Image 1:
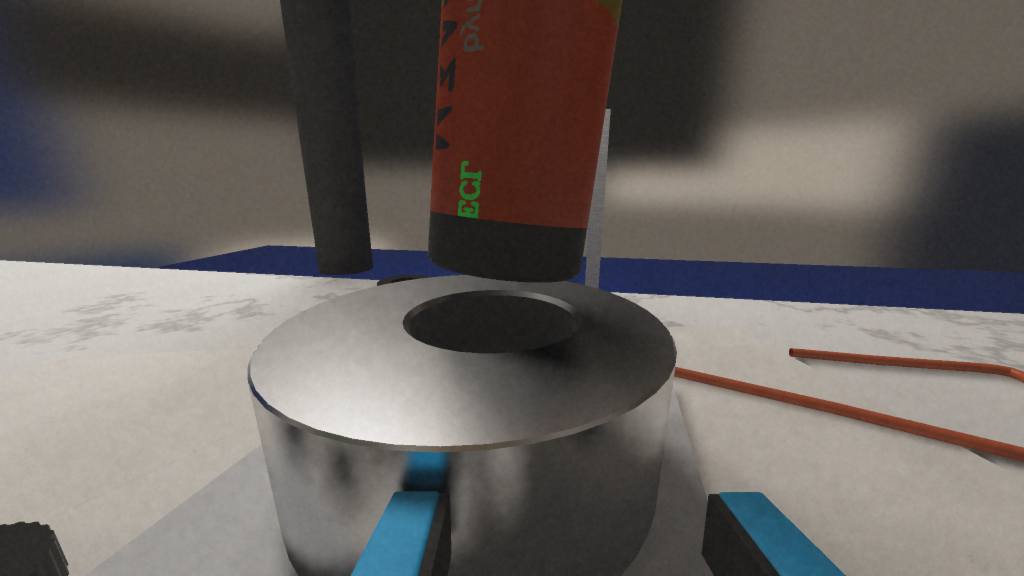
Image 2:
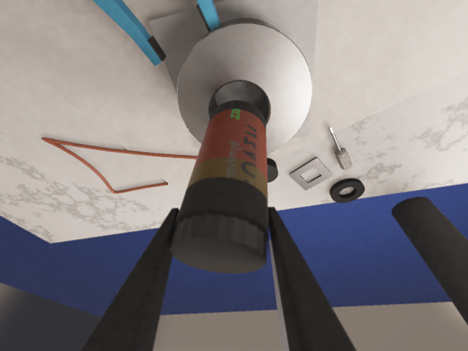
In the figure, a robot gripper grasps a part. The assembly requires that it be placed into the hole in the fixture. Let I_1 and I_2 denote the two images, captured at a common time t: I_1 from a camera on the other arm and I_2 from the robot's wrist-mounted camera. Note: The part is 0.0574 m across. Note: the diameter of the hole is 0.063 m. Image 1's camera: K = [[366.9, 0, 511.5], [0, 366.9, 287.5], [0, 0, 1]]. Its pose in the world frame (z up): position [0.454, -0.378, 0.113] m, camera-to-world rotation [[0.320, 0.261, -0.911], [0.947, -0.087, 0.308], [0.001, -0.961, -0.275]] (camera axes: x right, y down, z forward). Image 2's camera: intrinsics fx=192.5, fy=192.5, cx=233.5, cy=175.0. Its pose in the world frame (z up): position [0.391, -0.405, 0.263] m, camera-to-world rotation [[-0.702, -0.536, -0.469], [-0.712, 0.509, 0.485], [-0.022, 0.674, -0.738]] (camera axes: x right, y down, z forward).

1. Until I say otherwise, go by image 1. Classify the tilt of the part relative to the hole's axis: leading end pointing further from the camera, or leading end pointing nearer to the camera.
nearer
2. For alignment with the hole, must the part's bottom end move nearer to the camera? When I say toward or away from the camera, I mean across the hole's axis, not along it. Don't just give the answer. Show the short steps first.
Image 1: leading end at (504, 265), hole at (493, 314)
Image 2: leading end at (237, 126), hole at (239, 113)
Let g be the gap along the axis, d the offset away from image 1's camera, and s the offset to the right in image 1
s ≈ 4.4 mm
In image 1 it looks 18.4 mm out along the axis: 0.94 g + 0.34 d - 0.01 s = 18.4
In image 2 it looks 12.7 mm out along the axis: 0.41 g + 0.81 d + 0.41 s = 12.7
Solving: g = 18.1 mm, d = 4.3 mm
So: yes
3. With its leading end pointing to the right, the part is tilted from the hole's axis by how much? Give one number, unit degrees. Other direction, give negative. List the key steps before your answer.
Leading end at (504, 265)
50 mm back along its center line: (519, 125)
If it were straight, that would be at (503, 123)
The difference has a component of 15.7 px to the right
At about 2.88 px/mm, that's 15.7 / 2.88 = 5.5 mm
Its rear end leans asin(5.5 / 50) = 6° that way, so its leading end points to the left
So: -6
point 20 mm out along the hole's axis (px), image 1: (492, 263)
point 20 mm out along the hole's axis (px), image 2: (239, 121)
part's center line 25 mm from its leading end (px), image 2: (235, 141)
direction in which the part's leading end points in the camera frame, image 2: [0.10, -0.73, 0.67]
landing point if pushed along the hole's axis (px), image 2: (237, 118)
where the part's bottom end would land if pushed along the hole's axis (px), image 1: (504, 310)
